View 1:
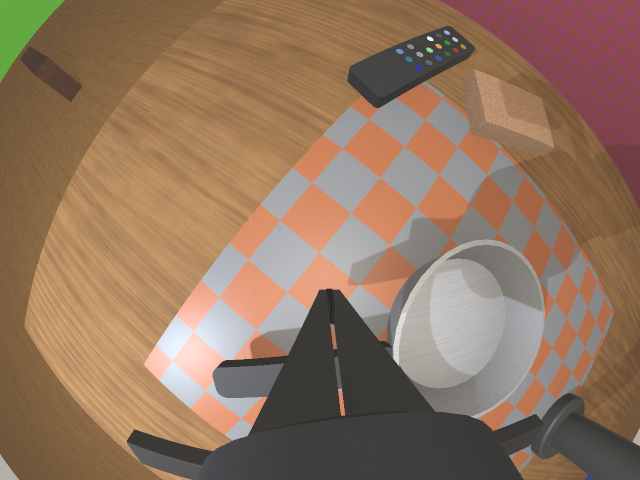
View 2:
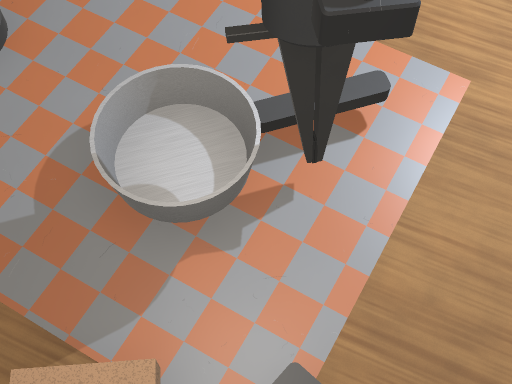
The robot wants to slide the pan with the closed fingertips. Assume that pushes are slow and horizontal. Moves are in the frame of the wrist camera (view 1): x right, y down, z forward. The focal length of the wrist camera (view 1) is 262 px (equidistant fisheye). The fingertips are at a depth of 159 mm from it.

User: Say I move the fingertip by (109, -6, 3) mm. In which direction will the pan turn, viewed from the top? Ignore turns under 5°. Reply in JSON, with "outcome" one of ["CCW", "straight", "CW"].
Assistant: {"outcome": "CW"}

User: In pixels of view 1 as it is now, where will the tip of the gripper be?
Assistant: (480, 281)

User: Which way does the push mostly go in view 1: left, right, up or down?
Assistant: right

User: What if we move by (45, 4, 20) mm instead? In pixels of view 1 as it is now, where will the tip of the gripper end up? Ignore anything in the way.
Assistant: (391, 296)
